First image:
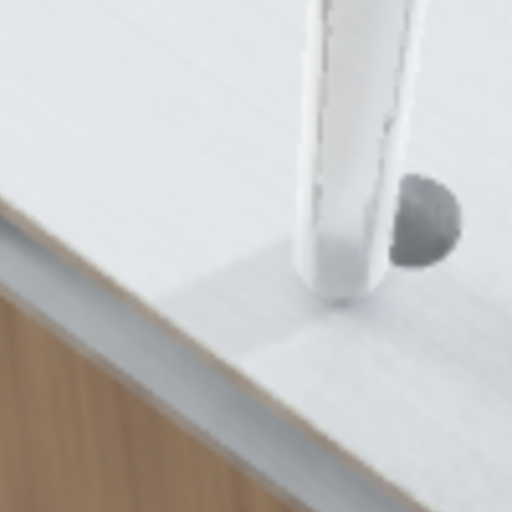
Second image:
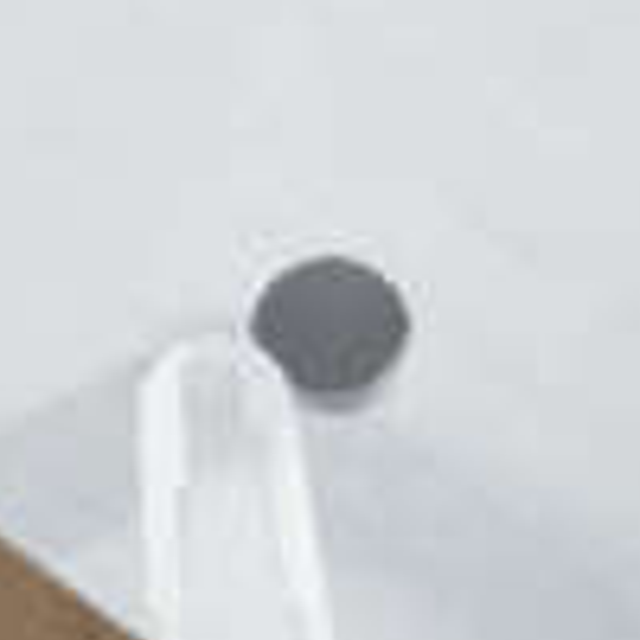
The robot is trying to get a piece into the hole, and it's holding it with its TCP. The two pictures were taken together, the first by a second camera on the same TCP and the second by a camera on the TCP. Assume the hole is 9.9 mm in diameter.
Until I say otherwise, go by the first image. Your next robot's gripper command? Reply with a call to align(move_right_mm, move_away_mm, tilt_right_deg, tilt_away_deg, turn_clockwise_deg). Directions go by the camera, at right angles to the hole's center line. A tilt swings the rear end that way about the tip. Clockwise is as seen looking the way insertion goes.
align(7.0, 4.1, -3, 3, 0)
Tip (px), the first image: (341, 255)
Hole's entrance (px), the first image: (412, 221)
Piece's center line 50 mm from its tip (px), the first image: (360, 64)
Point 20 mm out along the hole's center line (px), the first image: (413, 140)
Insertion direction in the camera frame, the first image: [-0.02, 0.27, 0.96]
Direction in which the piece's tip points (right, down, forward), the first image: [-0.07, 0.22, 0.97]
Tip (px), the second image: (215, 408)
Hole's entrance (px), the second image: (330, 336)
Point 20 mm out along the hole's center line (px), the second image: (334, 412)
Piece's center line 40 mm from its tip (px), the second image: (239, 628)
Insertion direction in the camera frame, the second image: [-0.03, -0.29, 0.96]
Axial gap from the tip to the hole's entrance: 1.6 mm
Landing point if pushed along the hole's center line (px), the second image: (216, 402)
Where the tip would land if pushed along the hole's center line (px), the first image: (341, 261)

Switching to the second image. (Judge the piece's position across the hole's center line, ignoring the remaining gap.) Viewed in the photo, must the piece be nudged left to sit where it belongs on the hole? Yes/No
No

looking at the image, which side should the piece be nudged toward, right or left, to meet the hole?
right
